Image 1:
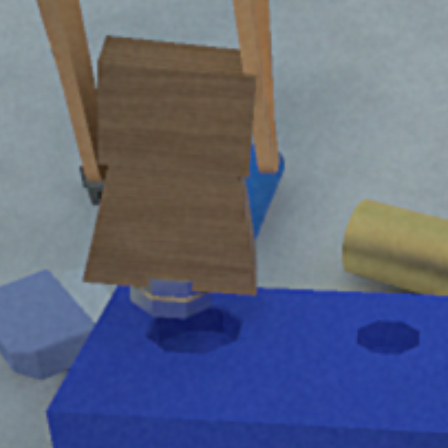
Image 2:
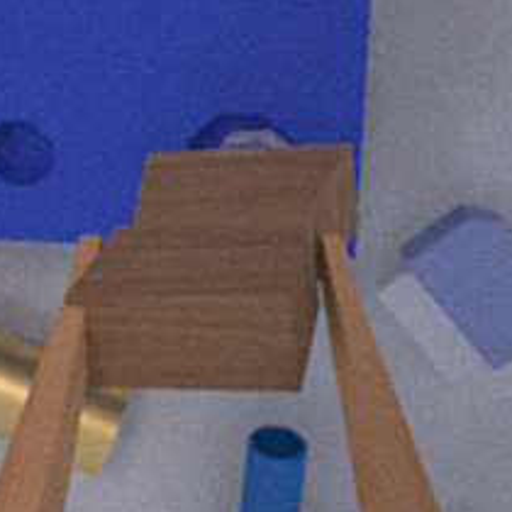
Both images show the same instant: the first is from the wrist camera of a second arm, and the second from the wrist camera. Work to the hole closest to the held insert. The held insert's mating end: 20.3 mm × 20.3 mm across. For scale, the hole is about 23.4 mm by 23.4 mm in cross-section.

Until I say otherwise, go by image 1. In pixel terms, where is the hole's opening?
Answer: (195, 327)
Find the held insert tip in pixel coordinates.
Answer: (172, 295)
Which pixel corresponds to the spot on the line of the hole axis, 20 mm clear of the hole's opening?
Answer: (188, 260)
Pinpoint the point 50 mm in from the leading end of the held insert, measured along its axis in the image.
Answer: (178, 116)
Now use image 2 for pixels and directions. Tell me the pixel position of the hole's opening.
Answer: (240, 162)
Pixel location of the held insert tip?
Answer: (258, 174)
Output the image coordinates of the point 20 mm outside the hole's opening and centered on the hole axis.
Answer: (234, 205)
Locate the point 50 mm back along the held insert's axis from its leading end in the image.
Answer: (203, 293)
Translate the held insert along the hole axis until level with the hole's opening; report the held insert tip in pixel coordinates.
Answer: (260, 152)
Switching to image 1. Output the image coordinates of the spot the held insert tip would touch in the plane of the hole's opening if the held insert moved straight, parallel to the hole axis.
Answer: (175, 332)
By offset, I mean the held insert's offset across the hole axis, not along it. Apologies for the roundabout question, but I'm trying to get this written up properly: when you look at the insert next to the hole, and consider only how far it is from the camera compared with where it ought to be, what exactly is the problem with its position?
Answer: It's too close to the camera
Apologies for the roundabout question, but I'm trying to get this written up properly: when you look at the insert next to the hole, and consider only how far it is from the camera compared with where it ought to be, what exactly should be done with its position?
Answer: Move it farther from the camera
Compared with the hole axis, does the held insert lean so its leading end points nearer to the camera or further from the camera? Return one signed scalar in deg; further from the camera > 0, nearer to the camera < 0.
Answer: 5
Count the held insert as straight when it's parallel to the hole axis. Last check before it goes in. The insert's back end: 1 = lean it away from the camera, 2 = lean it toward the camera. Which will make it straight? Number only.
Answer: 1
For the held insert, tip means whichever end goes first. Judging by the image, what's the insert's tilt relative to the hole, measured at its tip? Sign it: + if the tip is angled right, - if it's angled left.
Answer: -7°
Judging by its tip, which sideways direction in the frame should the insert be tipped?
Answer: Right
